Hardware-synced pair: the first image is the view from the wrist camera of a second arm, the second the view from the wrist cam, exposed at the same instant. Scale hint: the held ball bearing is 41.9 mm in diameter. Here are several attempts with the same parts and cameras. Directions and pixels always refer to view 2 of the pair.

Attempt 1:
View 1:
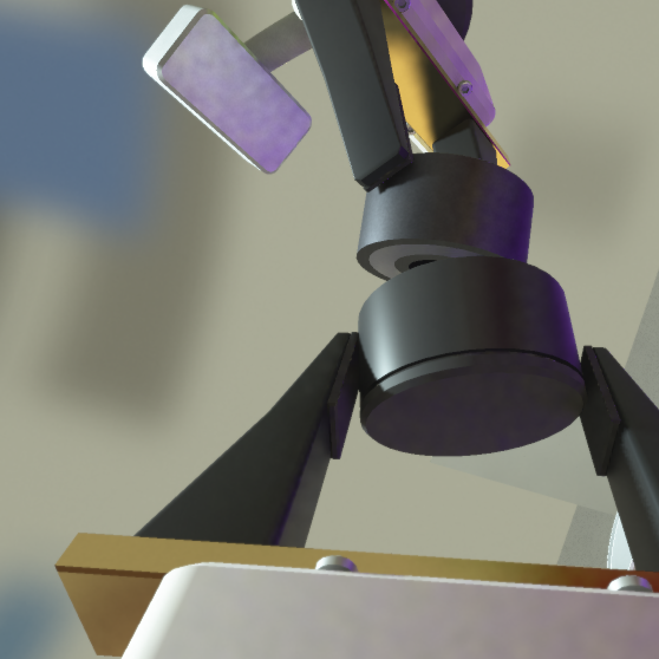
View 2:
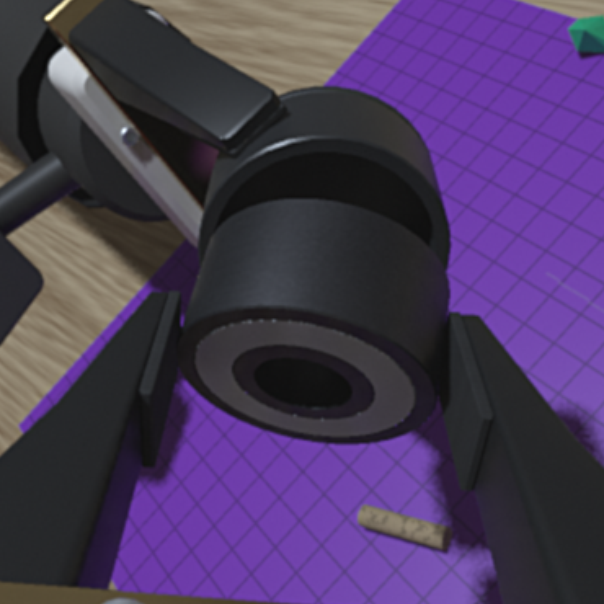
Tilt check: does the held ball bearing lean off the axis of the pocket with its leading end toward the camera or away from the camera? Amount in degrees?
toward, 20 deg
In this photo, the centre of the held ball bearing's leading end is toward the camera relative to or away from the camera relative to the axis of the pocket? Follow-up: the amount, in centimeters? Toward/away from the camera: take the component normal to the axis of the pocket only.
toward, 0.42 cm

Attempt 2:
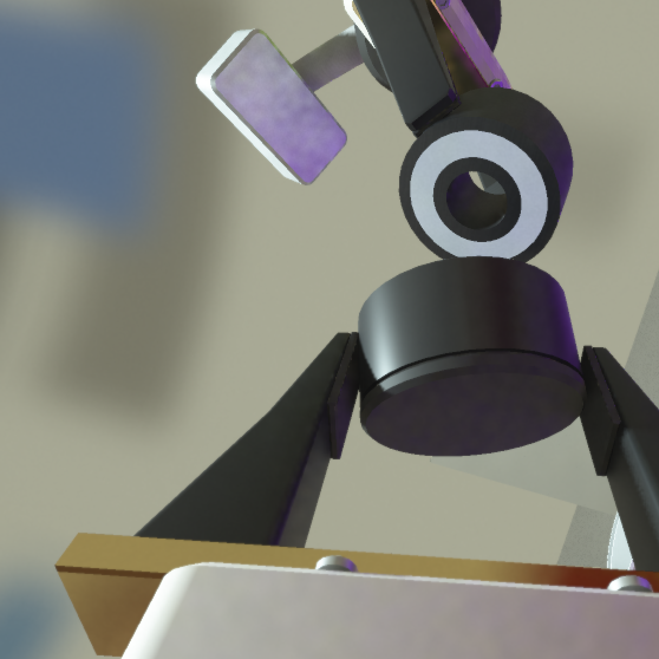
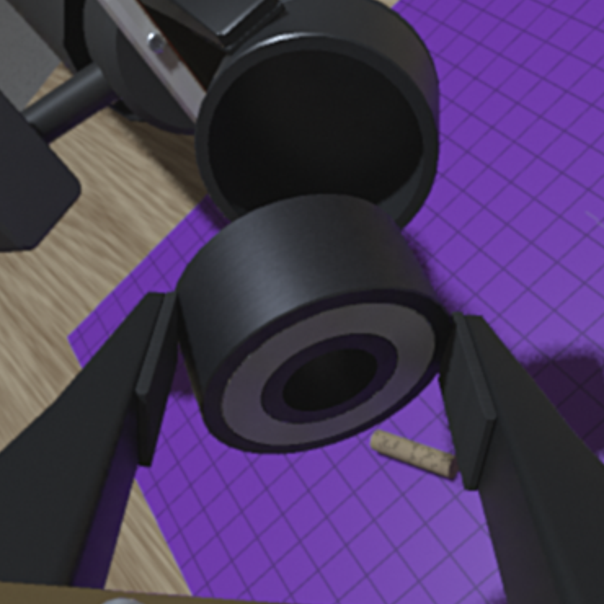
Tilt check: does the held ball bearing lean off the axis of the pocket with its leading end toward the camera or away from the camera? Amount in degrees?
toward, 6 deg
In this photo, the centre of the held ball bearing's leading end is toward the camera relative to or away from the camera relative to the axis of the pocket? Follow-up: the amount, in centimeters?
away, 0.77 cm

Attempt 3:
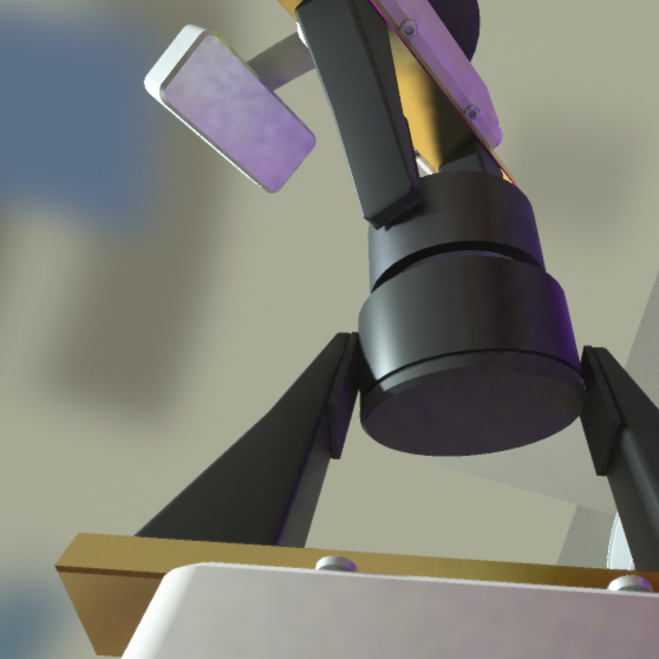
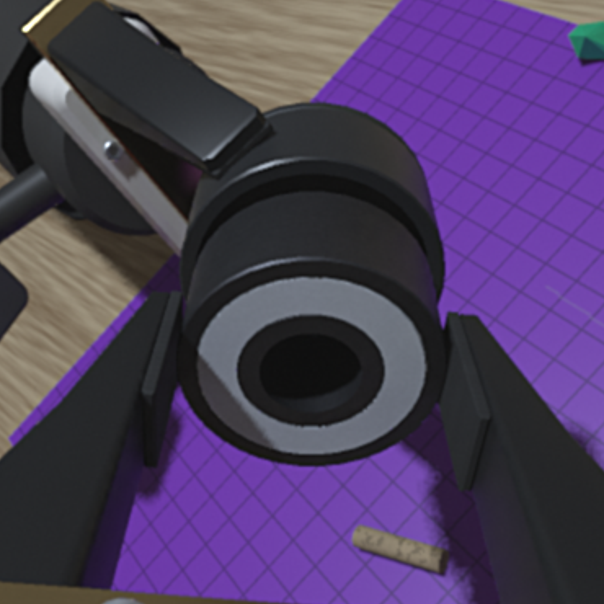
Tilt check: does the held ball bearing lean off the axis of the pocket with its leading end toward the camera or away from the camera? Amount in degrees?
0 deg
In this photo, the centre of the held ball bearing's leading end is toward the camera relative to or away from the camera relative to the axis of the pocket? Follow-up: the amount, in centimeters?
0.00 cm

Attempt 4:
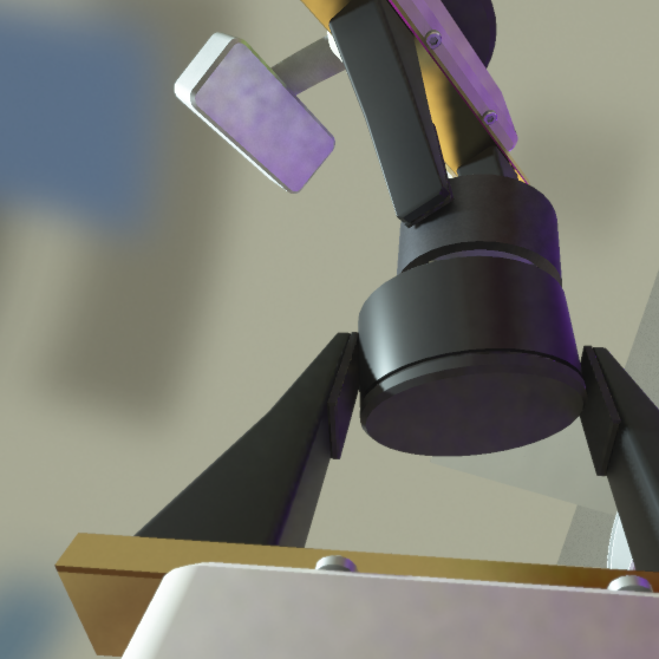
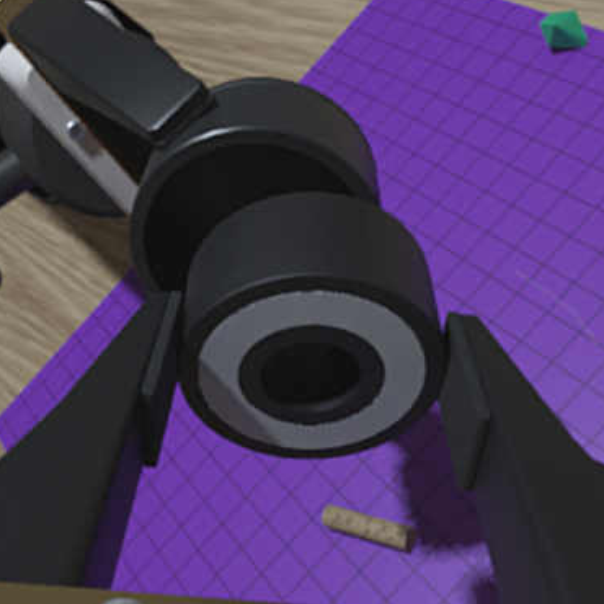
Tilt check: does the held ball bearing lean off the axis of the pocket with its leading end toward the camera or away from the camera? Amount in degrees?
toward, 6 deg
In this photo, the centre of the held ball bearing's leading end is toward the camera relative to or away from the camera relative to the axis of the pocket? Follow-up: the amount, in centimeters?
away, 0.05 cm

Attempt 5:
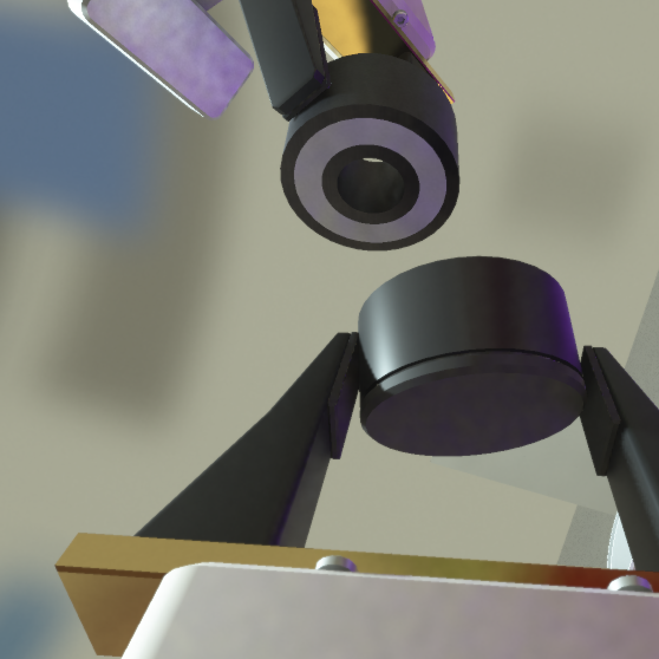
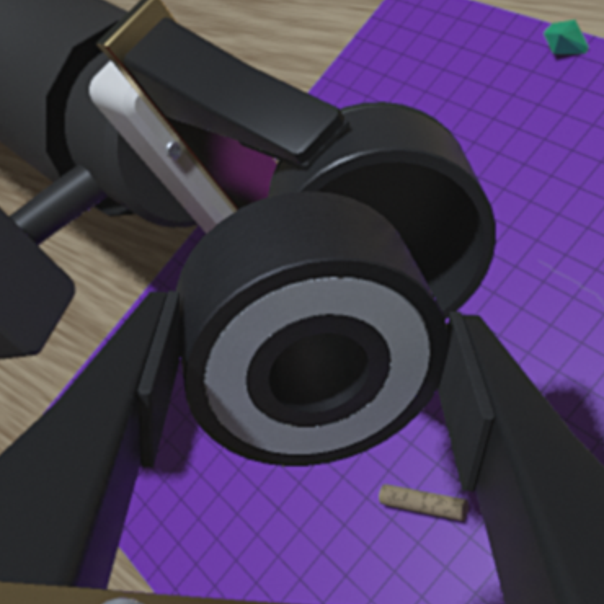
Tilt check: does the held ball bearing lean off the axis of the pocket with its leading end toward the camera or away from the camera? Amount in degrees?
toward, 2 deg
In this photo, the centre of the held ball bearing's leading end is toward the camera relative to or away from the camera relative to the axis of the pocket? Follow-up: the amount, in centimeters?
toward, 1.39 cm
